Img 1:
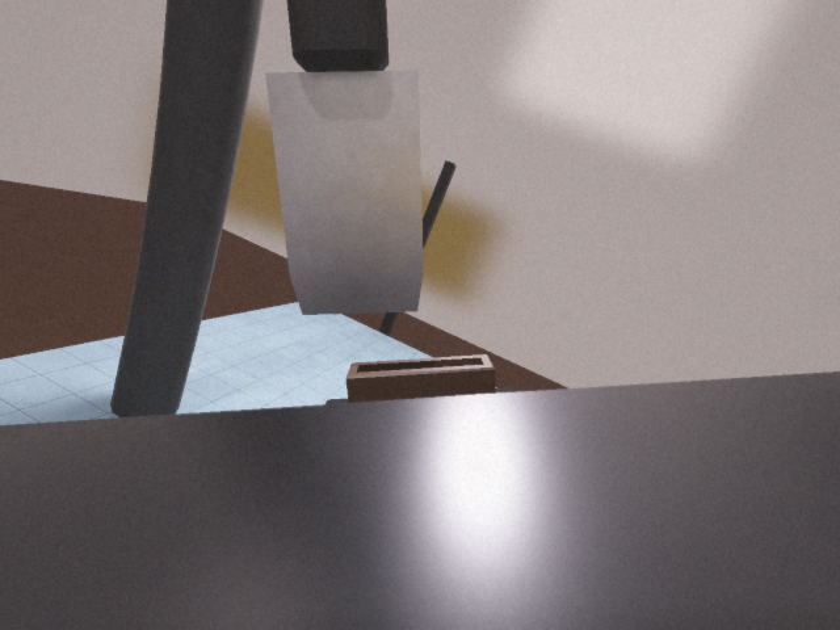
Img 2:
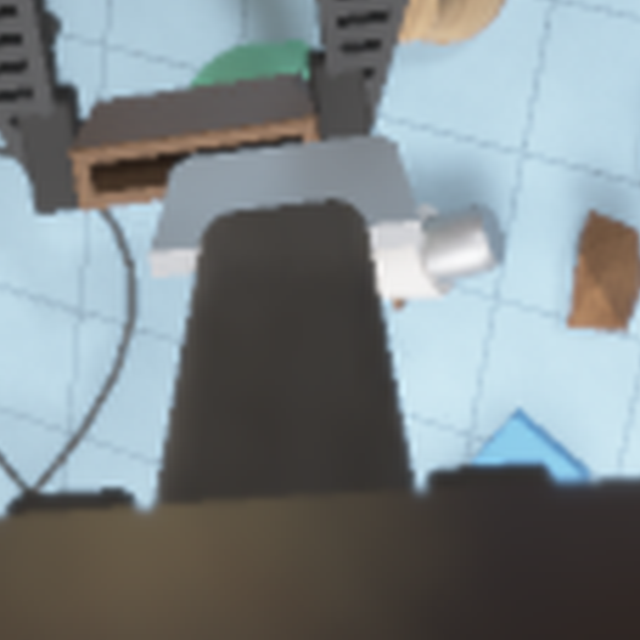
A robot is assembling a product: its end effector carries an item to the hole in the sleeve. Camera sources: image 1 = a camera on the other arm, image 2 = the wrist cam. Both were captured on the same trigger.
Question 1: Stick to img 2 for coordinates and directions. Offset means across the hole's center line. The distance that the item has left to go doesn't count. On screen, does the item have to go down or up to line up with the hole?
Down
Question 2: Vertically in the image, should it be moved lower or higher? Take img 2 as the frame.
Lower
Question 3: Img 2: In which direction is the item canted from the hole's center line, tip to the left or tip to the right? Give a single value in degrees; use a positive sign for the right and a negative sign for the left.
1
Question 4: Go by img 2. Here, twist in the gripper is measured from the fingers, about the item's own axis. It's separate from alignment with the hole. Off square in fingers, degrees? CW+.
-4°
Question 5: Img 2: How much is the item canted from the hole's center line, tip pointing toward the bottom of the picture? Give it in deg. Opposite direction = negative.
-1
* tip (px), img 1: x=360, y=312
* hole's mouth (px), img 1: x=420, y=364
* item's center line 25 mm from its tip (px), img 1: x=351, y=179
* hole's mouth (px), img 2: x=197, y=164
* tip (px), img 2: x=285, y=150
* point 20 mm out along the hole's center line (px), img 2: x=193, y=202
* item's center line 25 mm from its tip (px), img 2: x=286, y=203
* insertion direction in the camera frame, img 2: [-0.03, -0.21, 0.98]
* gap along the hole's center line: 13.3 mm
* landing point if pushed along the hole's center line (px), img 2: x=283, y=128
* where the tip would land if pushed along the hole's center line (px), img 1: x=366, y=373
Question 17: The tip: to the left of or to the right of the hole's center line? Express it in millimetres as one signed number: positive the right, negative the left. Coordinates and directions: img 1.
-11.4
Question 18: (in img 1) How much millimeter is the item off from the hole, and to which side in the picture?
11.4 mm to the left
